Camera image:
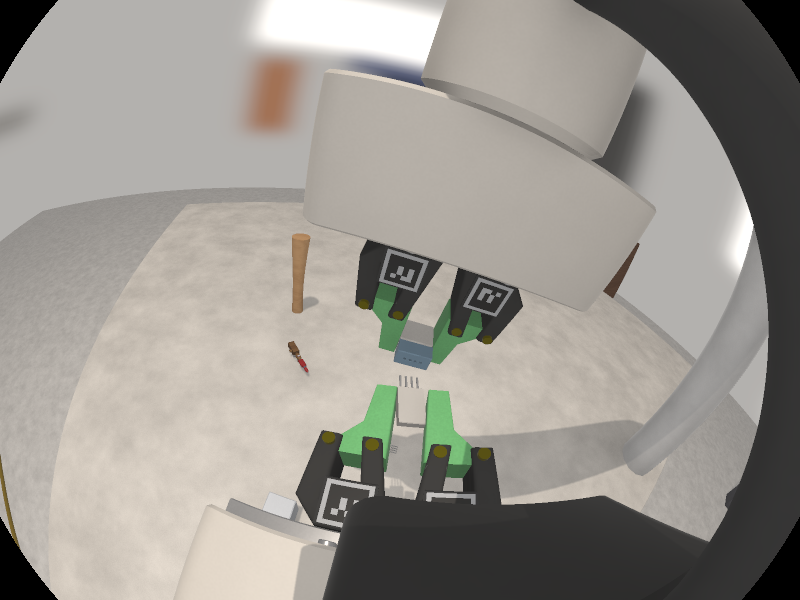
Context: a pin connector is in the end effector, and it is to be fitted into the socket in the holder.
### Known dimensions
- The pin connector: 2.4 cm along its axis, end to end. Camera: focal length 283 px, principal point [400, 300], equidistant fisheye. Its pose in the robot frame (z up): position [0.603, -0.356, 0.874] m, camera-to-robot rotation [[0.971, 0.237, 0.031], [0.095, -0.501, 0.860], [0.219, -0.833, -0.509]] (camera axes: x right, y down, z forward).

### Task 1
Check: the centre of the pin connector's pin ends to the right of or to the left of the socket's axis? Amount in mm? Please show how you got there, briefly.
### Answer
Tip at [408, 376], socket at [412, 360]
Gap along the axis ≈ 9.9 mm
Pushed straight in, it lands at [410, 360]
Its miss has a component of 2.0 px to the left
Scale that way ≈ 2.17 px/mm
Offset = 2.0 / 2.17 = 0.9 mm
Answer: 0.9 mm left

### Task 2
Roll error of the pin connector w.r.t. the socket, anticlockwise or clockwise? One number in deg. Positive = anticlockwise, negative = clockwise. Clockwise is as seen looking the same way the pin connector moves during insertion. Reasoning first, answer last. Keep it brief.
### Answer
Across its tip, its midline runs from [399, 375] to [417, 377]
Matched to the socket, that would run from [399, 375] to [417, 377]
So it's rolled about 0°
Answer: 0

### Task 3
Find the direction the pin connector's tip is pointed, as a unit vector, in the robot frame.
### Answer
[-0.15, 0.98, 0.10]

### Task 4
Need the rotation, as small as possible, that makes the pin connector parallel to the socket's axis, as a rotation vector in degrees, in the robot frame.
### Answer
[0, 1, -9]

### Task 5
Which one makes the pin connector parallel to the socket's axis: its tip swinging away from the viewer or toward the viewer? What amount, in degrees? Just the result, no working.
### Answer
2° away

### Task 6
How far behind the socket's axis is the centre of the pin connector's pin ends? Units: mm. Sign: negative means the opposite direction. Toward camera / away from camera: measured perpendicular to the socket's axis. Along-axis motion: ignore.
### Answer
-0.2

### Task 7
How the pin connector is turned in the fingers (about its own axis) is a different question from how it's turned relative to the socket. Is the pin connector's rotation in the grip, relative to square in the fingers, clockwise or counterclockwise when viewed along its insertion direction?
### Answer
Clockwise

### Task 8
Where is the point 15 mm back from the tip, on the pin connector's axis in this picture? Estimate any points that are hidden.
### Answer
[410, 405]

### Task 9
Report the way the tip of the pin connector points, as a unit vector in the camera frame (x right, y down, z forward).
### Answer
[-0.03, -0.61, 0.79]

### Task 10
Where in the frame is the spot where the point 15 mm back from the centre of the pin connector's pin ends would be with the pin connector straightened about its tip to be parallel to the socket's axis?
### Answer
[405, 404]
